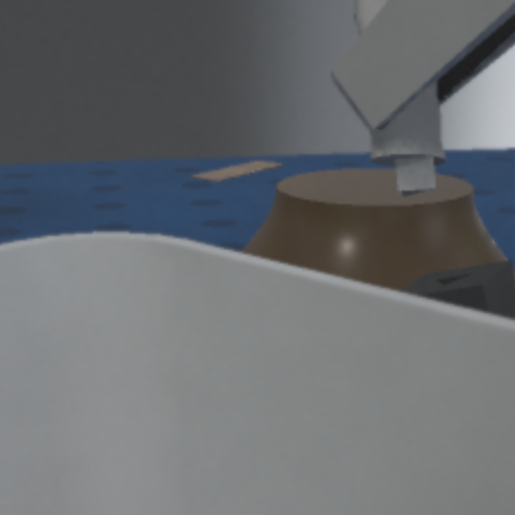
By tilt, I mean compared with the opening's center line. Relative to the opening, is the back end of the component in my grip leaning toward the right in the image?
Yes
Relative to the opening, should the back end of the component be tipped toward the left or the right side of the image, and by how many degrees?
Toward the left side, 4.6 degrees
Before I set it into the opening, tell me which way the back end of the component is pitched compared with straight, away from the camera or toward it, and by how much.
Away from the camera by 14.6°
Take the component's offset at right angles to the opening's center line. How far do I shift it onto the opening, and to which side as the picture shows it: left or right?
5.0 mm to the right
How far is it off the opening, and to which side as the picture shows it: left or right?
5.0 mm to the left
